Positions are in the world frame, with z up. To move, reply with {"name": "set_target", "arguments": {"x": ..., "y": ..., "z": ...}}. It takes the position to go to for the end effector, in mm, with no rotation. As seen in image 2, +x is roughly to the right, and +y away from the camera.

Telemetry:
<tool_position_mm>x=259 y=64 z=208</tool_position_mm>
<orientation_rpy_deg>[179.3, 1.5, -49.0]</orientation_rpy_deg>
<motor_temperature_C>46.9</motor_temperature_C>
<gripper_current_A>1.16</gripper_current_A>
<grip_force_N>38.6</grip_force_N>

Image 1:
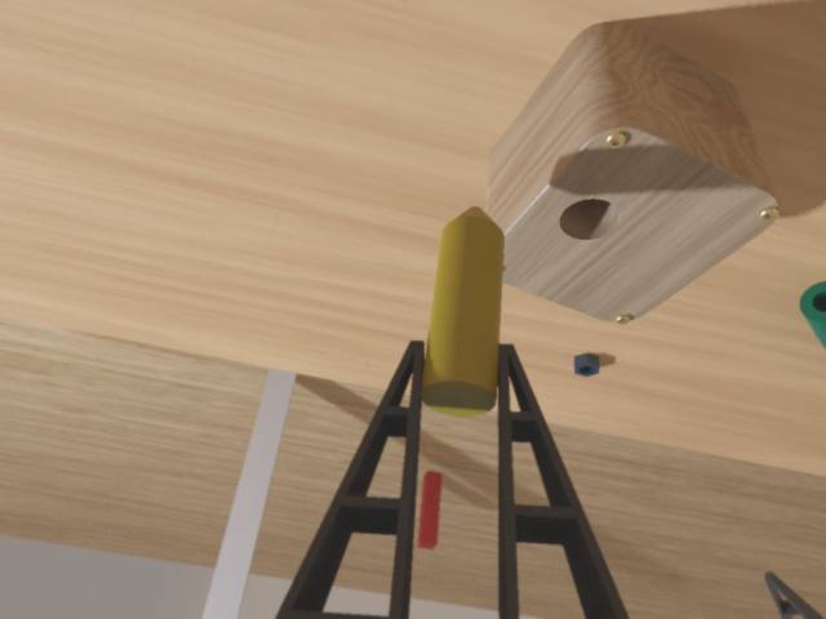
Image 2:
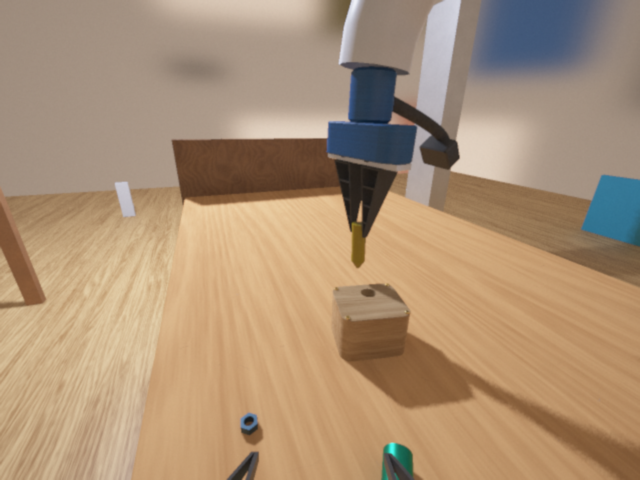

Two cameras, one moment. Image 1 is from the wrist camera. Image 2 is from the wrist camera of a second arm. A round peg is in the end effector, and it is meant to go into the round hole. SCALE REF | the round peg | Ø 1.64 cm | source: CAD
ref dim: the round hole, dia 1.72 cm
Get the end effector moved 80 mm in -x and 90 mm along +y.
{"name": "set_target", "arguments": {"x": 179, "y": 154, "z": 208}}
